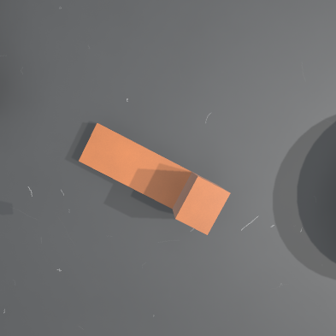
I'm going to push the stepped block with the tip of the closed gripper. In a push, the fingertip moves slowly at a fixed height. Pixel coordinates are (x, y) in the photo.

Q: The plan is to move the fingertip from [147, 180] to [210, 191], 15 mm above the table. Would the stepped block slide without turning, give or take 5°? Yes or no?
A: Yes

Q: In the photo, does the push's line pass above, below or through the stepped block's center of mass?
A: Through it

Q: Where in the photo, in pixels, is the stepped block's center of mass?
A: [169, 184]

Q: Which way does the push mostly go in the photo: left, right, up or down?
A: right
